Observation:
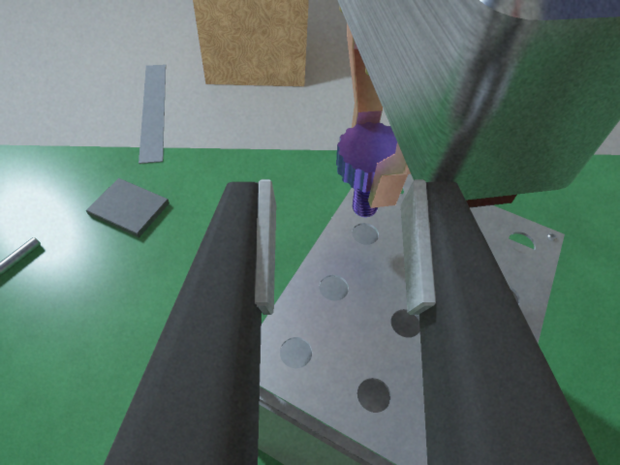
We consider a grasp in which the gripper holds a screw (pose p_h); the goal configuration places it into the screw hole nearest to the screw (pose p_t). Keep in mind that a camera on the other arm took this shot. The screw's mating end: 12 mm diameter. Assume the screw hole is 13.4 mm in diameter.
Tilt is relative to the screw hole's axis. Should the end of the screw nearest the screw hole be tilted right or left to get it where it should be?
left
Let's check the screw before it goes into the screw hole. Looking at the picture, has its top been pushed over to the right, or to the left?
Left
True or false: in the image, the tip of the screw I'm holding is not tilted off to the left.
True
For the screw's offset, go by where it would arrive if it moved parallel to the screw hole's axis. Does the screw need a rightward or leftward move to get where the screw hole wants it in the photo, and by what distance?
Rightward, 3.2 mm
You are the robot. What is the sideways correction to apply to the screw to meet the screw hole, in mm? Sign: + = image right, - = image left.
+3.2 mm
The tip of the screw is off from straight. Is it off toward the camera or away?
away
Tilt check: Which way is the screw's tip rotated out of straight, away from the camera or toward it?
The tip is rotated 2° away from the camera.
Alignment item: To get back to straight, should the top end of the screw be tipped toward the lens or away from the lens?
The top end should be tipped 2° away from the lens.
